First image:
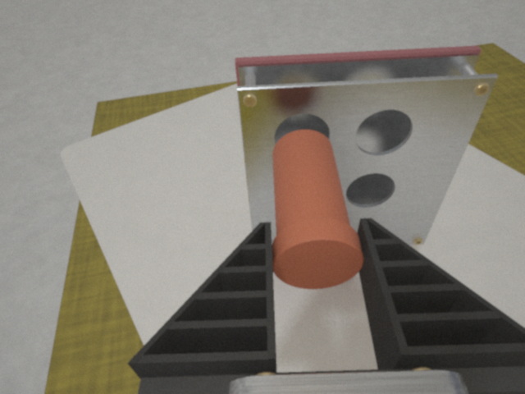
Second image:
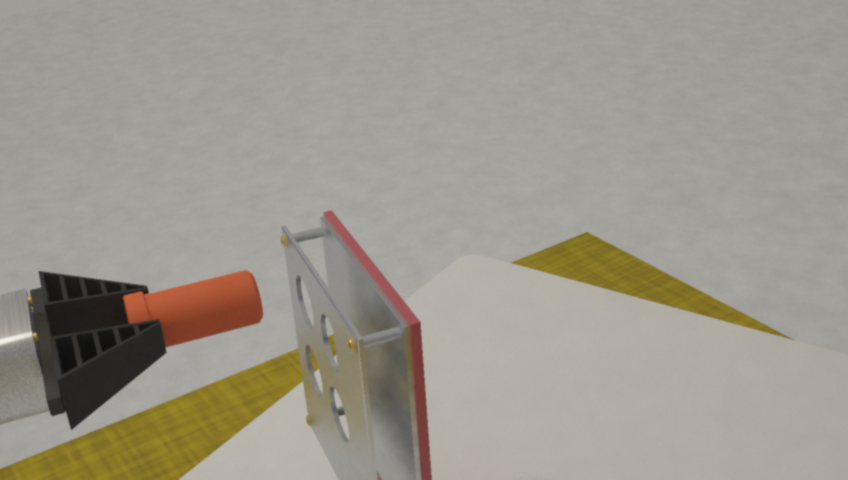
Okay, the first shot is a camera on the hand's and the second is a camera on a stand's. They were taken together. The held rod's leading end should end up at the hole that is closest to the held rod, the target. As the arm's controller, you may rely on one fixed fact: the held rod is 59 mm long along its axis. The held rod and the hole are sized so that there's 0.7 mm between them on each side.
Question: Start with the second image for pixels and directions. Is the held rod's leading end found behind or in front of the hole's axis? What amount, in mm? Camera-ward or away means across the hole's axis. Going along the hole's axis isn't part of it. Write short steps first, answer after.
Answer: The second image: leading end at (256, 295), hole at (304, 302)
The first image: leading end at (302, 151), hole at (302, 137)
Let g be the gap along the axis, d the offset away from the second image's camera, and s the offset downward in the second image
s ≈ -9.0 mm
In the second image it looks 21.2 mm out along the axis: 0.98 g + 0.19 d = 21.2
In the first image it looks -0.8 mm across the axis (right is positive): -0.92 d + 0.38 s = -0.8
Solving: g = 22.2 mm, d = -2.8 mm
Answer: In front, 2.8 mm
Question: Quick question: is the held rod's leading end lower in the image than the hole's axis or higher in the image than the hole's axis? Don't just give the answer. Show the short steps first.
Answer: Leading end at (256, 295), hole at (304, 302)
Gap along the axis ≈ 22.2 mm
Pushed straight in, it lands at (301, 284)
Its miss has a component of 18.6 px toward the top of the picture
Scale that way ≈ 2.07 px/mm
Offset = 18.6 / 2.07 = 9.0 mm
Answer: Higher
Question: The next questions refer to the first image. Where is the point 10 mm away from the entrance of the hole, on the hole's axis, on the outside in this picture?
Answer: (303, 150)
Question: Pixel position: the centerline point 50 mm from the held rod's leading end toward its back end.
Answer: (314, 244)
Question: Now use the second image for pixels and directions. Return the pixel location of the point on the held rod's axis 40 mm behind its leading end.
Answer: (172, 316)
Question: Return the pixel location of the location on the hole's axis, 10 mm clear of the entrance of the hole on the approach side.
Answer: (284, 307)
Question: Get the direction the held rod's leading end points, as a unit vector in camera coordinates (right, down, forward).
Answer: [0.92, -0.23, 0.31]
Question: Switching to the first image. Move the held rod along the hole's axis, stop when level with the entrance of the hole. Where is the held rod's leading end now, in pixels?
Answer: (298, 122)
